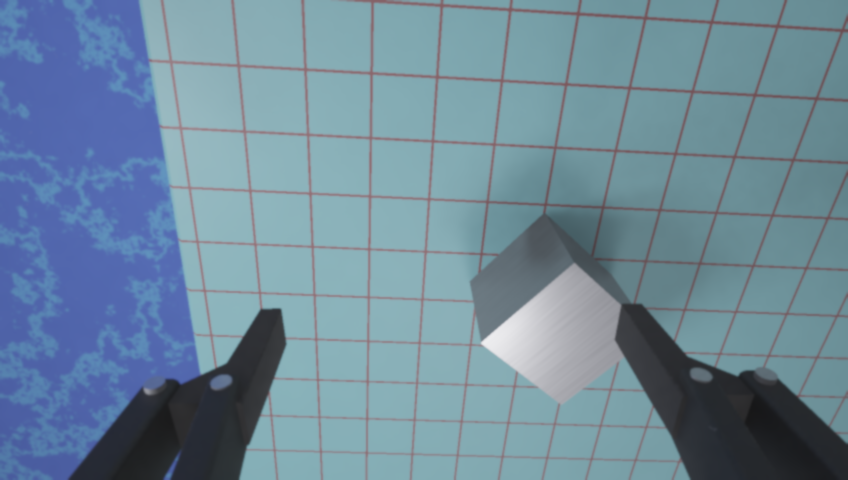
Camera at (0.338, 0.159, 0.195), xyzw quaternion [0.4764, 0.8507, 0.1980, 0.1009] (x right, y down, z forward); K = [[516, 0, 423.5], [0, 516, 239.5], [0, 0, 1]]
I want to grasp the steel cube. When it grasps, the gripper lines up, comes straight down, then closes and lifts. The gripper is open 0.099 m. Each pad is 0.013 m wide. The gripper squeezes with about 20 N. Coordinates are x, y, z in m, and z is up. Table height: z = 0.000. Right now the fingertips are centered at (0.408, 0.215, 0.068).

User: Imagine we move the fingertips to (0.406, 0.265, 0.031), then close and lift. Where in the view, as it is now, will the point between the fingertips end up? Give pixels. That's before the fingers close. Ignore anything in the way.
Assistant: (557, 320)

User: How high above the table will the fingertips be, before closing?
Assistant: 0.031 m

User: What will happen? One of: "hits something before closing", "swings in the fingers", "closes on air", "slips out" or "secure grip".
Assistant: secure grip
